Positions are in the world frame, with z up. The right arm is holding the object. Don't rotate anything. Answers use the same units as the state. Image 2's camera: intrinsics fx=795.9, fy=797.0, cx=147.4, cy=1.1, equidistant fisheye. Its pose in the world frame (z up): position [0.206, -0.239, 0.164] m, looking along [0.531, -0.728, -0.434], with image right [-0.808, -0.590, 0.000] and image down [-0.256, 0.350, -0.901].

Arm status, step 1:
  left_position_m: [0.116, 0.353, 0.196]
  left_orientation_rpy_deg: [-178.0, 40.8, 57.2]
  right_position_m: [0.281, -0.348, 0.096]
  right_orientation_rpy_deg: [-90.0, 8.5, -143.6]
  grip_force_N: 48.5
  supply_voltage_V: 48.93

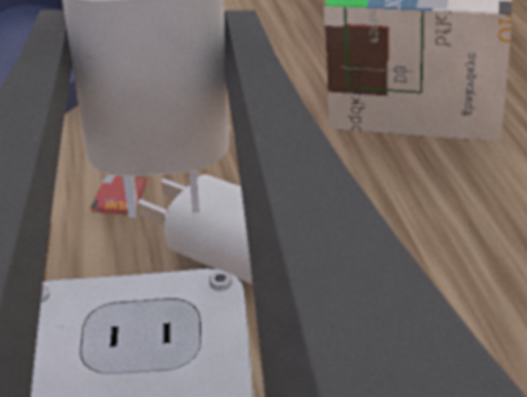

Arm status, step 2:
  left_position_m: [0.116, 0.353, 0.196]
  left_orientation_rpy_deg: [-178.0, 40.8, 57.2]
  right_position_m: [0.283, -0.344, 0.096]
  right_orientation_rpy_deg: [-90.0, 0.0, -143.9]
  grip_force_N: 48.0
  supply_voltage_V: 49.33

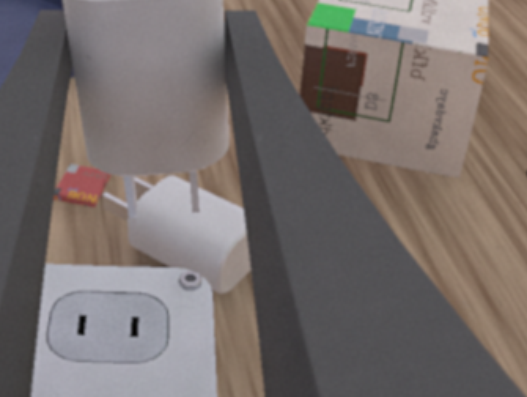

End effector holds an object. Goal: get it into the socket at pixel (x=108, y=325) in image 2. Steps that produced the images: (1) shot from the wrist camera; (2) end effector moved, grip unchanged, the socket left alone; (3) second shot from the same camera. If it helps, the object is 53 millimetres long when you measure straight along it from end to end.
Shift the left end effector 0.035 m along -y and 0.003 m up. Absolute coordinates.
[0.116, 0.318, 0.199]
